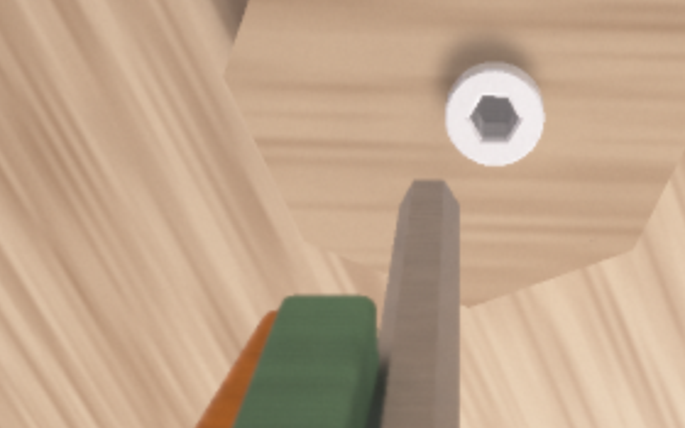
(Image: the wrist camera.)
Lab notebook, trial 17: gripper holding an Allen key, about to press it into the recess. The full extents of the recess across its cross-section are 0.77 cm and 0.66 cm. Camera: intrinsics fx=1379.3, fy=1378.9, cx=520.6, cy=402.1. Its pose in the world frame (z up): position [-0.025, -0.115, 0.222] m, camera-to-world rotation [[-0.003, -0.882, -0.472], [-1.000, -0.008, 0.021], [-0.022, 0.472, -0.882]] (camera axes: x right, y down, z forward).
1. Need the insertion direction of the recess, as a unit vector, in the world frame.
[0.00, 0.00, -1.00]

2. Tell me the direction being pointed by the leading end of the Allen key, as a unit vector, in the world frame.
[-0.10, 0.06, -0.99]

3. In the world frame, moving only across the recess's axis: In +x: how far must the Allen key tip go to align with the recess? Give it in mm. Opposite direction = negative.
-2.0

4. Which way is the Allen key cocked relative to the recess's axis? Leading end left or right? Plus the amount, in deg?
2° left

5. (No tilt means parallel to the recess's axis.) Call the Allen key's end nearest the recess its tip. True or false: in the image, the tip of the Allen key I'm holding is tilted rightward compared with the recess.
False

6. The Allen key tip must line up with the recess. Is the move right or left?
right

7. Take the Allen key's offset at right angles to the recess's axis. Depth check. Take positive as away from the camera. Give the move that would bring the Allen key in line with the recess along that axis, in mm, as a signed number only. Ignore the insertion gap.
+0.7

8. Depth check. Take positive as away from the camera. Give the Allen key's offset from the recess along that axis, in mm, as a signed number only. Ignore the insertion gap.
-0.7

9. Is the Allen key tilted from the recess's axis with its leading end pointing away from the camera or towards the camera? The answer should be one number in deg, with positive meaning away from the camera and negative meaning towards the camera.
6

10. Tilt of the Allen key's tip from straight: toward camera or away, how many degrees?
Away, 6°

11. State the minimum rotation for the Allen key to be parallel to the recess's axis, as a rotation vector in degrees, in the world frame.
[-4, -6, 0]

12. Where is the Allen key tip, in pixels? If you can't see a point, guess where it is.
(429, 204)

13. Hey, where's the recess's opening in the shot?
(494, 118)

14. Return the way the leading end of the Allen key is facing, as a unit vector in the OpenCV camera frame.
[-0.04, -0.38, 0.92]

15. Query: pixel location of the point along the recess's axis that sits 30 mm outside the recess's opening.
(485, 183)

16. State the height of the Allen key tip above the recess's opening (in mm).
43.5

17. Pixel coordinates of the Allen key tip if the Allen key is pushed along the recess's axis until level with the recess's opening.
(452, 105)

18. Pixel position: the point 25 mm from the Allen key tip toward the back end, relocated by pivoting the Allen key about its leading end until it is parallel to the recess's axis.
(411, 283)
